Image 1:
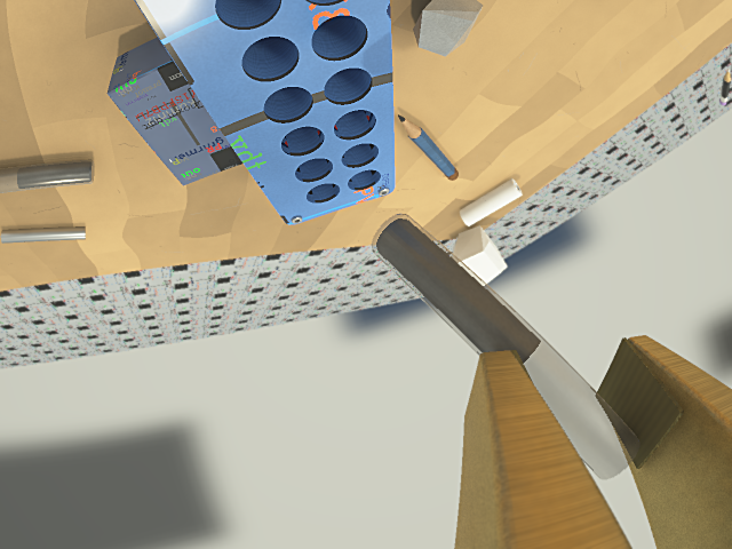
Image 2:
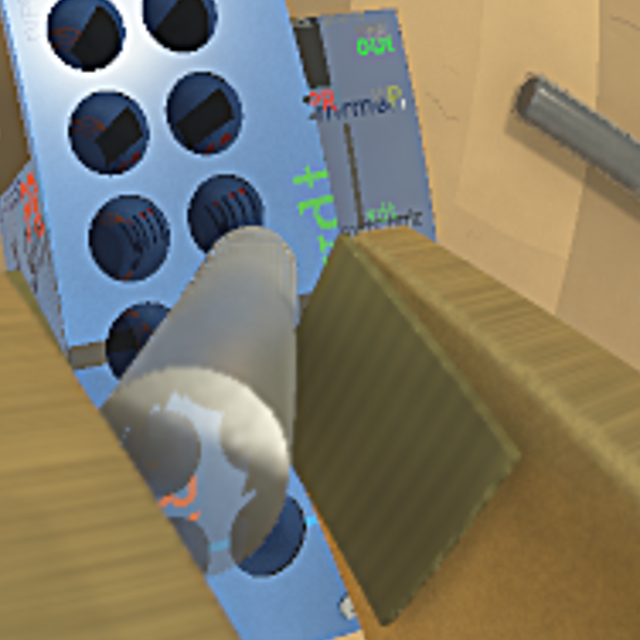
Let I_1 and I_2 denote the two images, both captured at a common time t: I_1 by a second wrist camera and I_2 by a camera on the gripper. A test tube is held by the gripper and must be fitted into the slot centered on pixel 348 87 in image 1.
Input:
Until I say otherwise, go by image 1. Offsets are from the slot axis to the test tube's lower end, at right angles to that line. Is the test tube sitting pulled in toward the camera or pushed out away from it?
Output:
Pushed out away from the camera, 7 mm.
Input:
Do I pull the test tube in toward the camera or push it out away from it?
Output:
Pull it in toward the camera, 7 mm.
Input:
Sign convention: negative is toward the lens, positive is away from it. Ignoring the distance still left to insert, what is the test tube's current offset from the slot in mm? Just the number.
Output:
7
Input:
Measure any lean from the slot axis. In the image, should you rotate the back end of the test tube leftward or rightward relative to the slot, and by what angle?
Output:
Leftward, 25.7°
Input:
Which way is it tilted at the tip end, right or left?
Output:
left
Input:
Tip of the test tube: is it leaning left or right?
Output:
Left.
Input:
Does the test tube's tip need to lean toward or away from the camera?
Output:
It needs to lean toward the camera.
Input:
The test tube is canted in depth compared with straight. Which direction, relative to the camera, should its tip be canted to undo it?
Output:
Toward the camera
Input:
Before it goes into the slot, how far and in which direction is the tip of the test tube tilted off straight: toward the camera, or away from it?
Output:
4.3° away from the camera
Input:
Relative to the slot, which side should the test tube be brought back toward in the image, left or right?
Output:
Right
